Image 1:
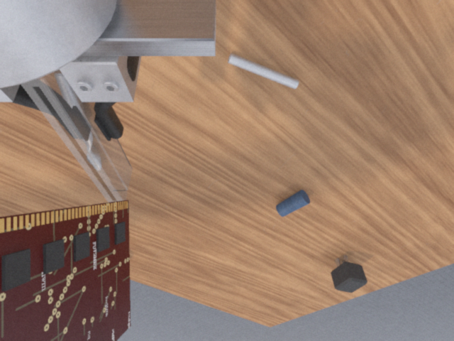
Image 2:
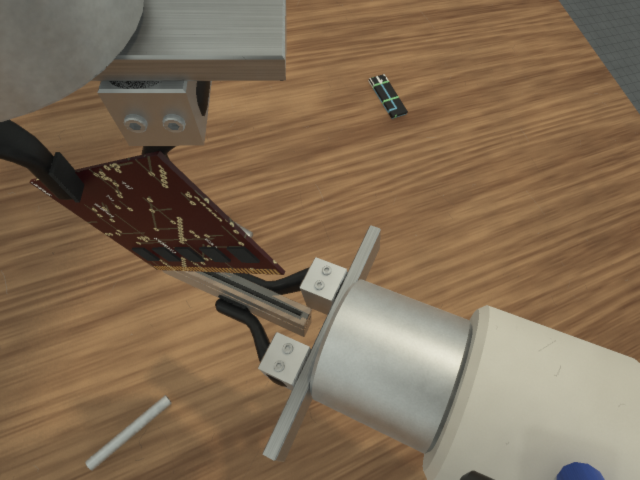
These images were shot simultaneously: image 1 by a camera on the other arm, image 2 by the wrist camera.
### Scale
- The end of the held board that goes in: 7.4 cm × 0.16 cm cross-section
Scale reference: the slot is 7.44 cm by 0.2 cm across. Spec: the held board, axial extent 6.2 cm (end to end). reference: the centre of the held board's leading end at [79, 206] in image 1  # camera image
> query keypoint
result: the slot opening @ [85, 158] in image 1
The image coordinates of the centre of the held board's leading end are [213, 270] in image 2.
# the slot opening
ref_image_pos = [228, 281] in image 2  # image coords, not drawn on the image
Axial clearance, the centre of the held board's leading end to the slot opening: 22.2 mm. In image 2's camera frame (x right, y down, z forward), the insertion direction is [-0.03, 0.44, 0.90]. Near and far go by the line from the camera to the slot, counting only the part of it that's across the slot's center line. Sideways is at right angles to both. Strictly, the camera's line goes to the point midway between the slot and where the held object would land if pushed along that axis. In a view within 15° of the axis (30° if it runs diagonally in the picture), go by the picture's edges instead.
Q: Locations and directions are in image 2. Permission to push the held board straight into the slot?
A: Not yet. Tilt the held board's rear end 19° right and 26° to the near side, pivoting on its leading end. Twist it 8° clockwise, as seen from its rear end. Move the held board 3.3 mm right and 2.4 mm to the far side. Then guide it straight in.

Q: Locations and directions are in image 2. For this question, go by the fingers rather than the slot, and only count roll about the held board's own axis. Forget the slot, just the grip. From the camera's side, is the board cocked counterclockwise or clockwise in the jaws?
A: clockwise

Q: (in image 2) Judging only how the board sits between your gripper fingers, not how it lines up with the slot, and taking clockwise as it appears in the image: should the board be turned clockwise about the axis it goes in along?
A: No
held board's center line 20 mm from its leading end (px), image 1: [80, 260]
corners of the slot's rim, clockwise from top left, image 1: [34, 90], [40, 90], [116, 200], [112, 200]
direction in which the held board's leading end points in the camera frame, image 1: [-0.03, -1.00, 0.04]
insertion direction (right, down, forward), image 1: [0.00, -0.83, 0.56]
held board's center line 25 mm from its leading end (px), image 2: [169, 236]
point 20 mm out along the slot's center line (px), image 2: [219, 264]
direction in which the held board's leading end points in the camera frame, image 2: [0.47, 0.56, 0.69]
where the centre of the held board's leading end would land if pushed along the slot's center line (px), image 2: [223, 288]
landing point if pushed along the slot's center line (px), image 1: [95, 158]

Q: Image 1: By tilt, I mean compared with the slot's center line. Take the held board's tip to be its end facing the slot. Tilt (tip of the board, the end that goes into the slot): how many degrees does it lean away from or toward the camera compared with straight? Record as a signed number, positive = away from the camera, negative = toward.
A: -28°

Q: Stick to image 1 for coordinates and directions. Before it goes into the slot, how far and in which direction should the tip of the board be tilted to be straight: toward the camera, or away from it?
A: 28° away from the camera
